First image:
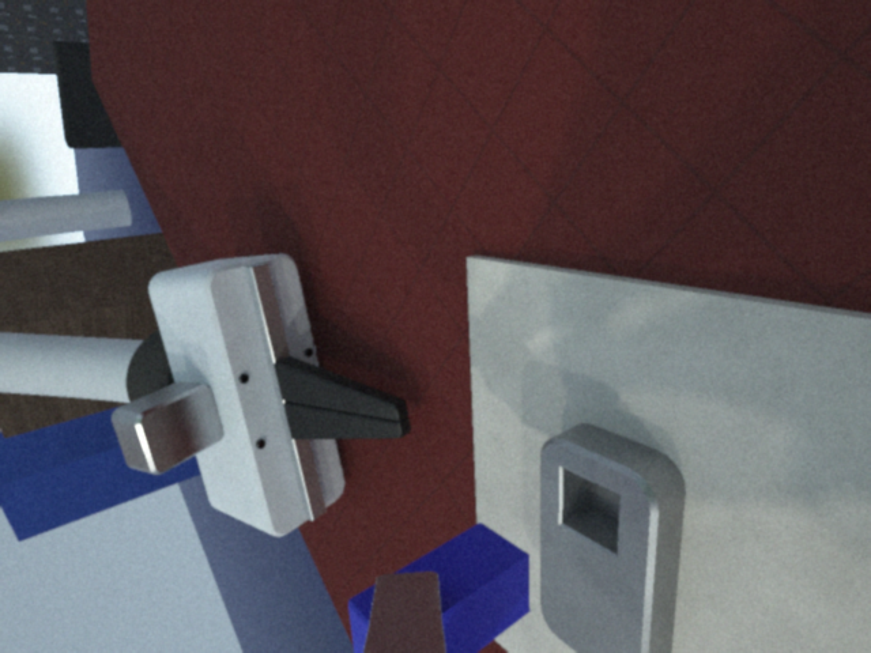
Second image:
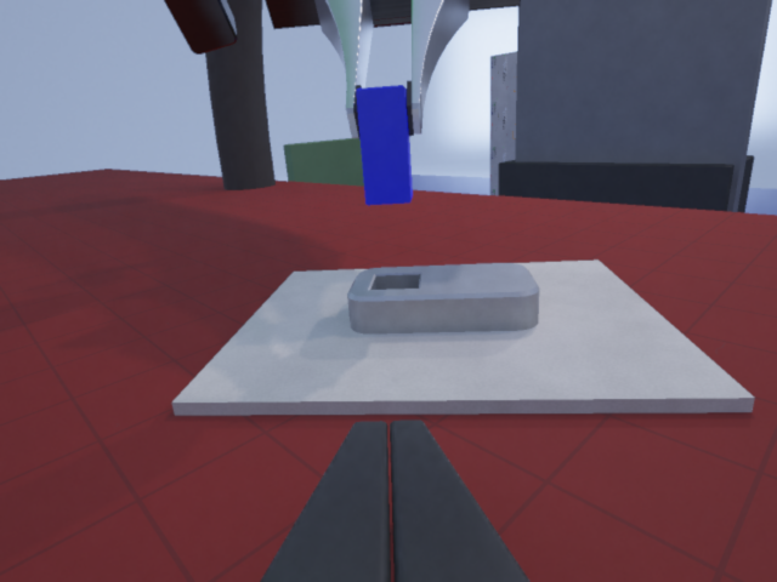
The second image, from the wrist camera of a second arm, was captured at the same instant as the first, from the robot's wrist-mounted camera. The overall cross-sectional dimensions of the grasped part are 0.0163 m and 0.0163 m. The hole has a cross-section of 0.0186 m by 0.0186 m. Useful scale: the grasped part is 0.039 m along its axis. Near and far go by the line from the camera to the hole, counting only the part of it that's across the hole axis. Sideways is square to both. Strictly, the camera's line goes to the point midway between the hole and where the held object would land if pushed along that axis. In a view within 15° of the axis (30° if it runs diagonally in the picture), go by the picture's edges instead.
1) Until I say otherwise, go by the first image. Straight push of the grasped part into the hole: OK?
Yes. It's lined up and straight, so guide it straight in.
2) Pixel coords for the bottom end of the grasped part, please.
(506, 564)
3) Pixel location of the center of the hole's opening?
(587, 511)
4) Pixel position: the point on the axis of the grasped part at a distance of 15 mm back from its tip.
(460, 595)
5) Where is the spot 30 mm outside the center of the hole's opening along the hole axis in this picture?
(512, 561)
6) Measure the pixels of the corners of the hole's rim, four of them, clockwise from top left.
(561, 468), (618, 496), (615, 555), (560, 524)
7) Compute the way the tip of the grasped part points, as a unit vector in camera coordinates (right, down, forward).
[0.78, -0.23, 0.59]
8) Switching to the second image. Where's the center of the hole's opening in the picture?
(395, 280)
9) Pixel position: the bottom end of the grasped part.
(390, 200)
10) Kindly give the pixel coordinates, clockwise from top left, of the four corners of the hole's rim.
(375, 274), (420, 272), (418, 287), (369, 289)
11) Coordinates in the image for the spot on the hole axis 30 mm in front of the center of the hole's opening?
(390, 205)
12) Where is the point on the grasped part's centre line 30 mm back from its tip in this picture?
(384, 116)
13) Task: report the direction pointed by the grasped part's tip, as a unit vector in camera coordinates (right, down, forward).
[0.07, 0.94, 0.32]
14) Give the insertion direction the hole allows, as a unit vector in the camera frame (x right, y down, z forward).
[0.07, 0.94, 0.32]
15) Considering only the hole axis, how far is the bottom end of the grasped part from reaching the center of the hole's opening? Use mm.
31.9 mm
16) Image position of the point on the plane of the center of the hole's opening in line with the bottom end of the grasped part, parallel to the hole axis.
(395, 281)
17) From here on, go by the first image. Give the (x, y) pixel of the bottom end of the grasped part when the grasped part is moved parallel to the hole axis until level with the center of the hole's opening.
(586, 510)
